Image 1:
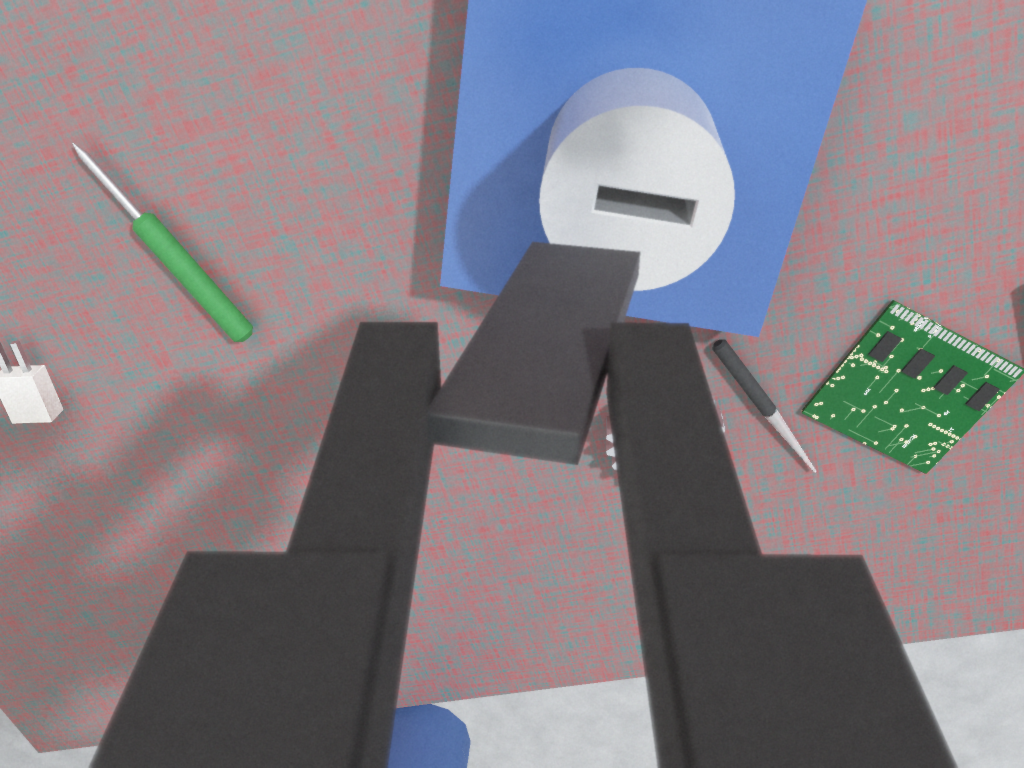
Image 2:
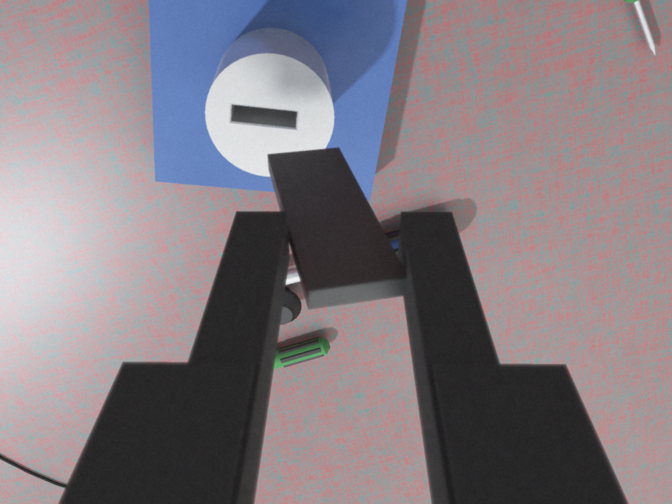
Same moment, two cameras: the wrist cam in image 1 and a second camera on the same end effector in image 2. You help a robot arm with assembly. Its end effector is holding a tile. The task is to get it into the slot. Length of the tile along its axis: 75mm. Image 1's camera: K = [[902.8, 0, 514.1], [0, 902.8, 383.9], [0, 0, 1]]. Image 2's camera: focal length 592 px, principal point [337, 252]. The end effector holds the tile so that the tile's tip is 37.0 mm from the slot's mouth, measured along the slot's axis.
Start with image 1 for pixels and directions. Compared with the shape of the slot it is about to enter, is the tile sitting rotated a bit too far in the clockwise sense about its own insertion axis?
No

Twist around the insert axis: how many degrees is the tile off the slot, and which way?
7.8°, counterclockwise

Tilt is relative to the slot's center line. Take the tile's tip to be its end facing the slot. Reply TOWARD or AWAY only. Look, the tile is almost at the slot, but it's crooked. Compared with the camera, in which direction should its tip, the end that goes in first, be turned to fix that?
TOWARD

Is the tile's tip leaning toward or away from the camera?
It's leaning away from the camera.

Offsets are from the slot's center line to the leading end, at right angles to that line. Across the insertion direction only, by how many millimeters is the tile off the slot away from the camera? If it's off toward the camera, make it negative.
-2.4 mm

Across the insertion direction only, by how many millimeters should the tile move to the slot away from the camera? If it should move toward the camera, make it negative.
+2.4 mm

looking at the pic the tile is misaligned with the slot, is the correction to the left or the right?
to the right

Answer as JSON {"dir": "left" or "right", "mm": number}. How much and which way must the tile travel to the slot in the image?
{"dir": "right", "mm": 14.5}

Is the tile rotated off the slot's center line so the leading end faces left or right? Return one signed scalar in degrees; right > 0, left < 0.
+8.9

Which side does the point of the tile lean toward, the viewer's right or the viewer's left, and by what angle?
The viewer's right, 8.9°
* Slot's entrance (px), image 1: [644, 206]
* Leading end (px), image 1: [585, 258]
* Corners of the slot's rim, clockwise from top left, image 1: [598, 186], [696, 201], [690, 226], [593, 210]
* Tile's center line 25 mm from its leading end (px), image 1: [563, 304]
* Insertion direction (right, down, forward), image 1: [0.09, -0.53, 0.85]
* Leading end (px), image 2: [303, 158]
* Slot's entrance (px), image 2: [264, 117]
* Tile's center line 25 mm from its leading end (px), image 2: [317, 193]
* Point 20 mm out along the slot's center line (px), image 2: [262, 136]
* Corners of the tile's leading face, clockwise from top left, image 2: [267, 153], [338, 147], [338, 162], [268, 169]
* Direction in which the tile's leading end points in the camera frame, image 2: [-0.22, -0.56, 0.80]
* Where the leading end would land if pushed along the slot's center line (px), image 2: [302, 119]
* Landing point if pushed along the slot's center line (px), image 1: [588, 200]

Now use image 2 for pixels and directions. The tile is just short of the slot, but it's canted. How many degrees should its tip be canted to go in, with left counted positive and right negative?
-9.1°
